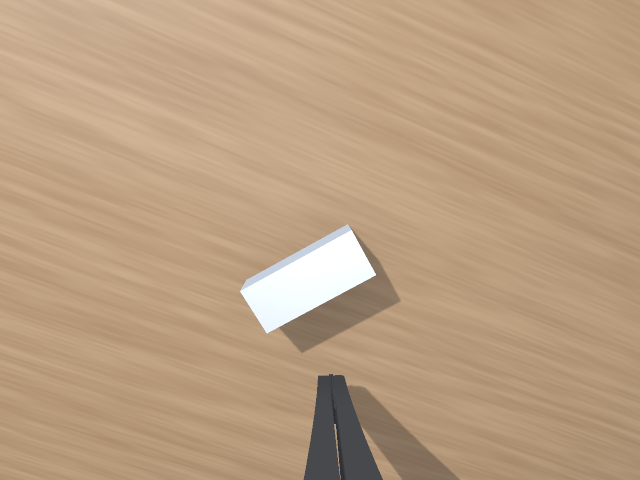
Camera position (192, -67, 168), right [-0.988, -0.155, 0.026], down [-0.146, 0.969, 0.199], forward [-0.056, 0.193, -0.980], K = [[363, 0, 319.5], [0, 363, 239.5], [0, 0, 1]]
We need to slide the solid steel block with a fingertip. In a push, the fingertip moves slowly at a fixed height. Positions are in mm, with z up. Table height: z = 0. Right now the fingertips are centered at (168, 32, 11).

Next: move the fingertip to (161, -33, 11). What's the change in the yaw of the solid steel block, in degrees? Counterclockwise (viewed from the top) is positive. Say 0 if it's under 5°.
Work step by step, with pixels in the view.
The push goes from (330, 381) to (369, 253).
In the view, it goes mostly up.
The center of mass is at (308, 277).
The push's line passes right of the center of mass.
Pushing up, right of the center of mass, turns it counterclockwise.
Answer: 22

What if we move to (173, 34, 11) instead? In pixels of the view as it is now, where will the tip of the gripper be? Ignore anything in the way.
(319, 383)

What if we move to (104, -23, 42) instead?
(524, 319)

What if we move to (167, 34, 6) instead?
(330, 378)

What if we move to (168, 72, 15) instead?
(318, 457)
